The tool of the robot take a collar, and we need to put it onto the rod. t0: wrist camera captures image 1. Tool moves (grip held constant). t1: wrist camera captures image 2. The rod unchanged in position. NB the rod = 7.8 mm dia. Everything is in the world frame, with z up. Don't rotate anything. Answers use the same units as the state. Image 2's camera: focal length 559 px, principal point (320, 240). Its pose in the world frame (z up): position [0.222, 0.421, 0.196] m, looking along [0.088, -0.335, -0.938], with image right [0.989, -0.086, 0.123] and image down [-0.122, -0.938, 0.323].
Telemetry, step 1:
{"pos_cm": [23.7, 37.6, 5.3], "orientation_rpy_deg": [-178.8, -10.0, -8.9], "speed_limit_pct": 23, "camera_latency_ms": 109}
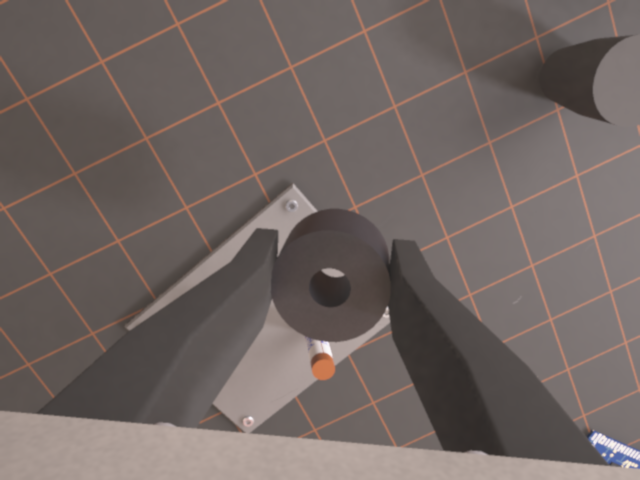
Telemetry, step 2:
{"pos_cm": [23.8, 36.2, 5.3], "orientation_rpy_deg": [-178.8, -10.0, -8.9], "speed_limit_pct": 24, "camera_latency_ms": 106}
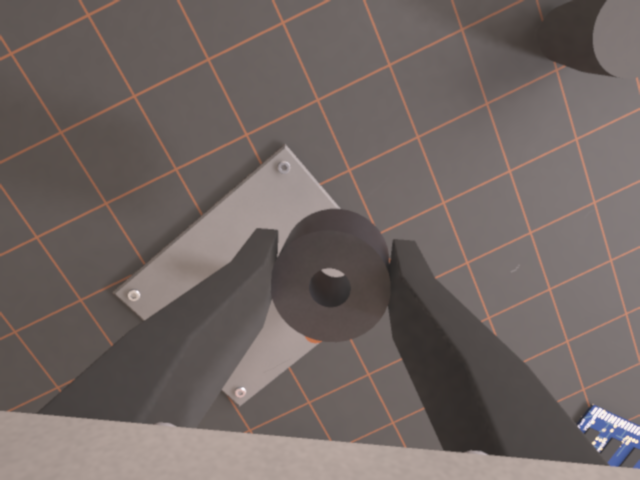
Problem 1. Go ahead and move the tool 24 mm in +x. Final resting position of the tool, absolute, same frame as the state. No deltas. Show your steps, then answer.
Now at [23.8, 36.2, 5.3]
Move by [2.4, 0.0, 0.0]
x: 23.8 + 2.4 = 26.2
y: 36.2 + 0.0 = 36.2
z: 5.3 + 0.0 = 5.3
Answer: [26.2, 36.2, 5.3]
